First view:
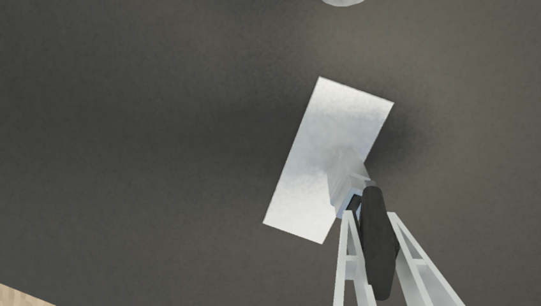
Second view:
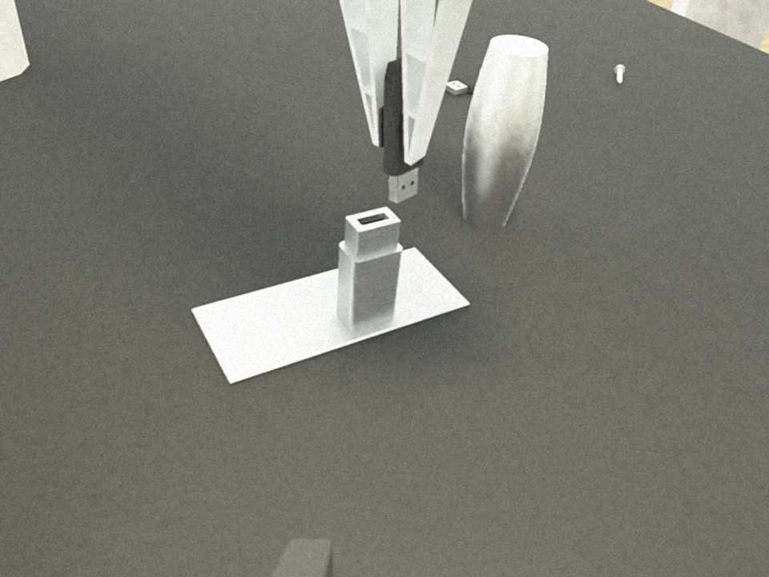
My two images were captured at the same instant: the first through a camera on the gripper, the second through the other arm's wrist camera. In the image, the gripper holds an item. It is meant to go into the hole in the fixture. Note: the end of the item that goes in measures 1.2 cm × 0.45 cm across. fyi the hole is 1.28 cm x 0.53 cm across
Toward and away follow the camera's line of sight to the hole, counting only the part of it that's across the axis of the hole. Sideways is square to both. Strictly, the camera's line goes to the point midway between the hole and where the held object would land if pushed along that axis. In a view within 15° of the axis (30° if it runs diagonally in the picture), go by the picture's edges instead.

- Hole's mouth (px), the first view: (353, 205)
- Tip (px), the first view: (368, 192)
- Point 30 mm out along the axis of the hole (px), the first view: (364, 246)
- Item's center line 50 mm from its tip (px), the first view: (379, 272)
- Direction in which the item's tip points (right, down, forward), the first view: [0.25, -0.34, 0.91]
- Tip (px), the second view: (403, 197)
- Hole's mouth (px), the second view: (373, 219)
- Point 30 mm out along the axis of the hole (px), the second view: (378, 149)
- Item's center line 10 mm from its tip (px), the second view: (403, 173)
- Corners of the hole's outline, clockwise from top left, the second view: (355, 219), (384, 212), (390, 218), (361, 226)
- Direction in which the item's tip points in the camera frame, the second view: [0.00, 0.84, 0.55]
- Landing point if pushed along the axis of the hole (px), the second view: (401, 212)
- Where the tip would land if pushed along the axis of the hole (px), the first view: (365, 184)
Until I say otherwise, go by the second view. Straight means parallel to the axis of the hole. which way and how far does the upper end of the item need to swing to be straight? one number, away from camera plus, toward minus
-5.2°
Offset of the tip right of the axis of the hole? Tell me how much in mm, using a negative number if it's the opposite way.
10.7
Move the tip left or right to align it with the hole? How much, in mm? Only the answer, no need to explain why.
Left, 10.7 mm
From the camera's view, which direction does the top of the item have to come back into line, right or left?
Right
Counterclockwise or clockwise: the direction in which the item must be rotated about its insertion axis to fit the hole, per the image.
clockwise
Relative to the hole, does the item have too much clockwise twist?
No.
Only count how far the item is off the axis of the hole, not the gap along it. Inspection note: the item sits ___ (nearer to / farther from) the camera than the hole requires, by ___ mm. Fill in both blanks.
Farther from, 6.6 mm
